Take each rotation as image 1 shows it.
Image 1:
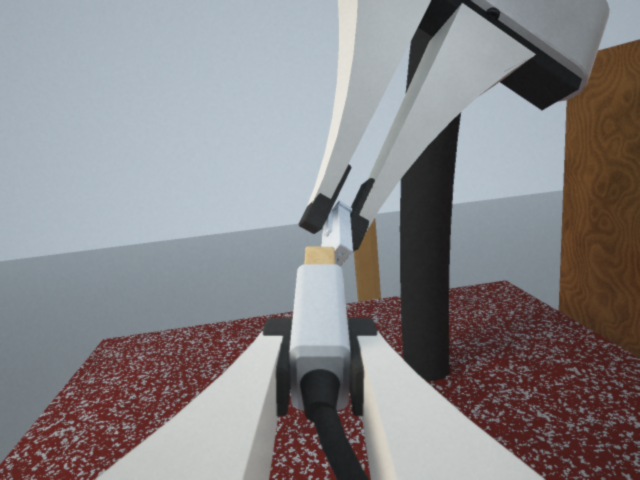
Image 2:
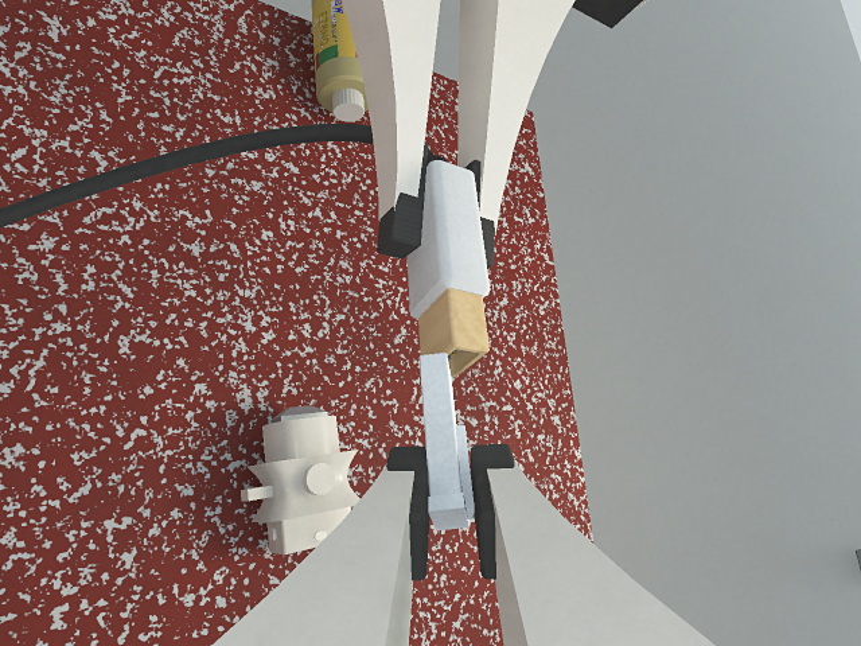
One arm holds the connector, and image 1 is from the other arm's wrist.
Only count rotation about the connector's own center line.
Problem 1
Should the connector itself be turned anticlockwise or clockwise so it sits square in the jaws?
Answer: Anticlockwise

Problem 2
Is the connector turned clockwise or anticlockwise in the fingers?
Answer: Clockwise
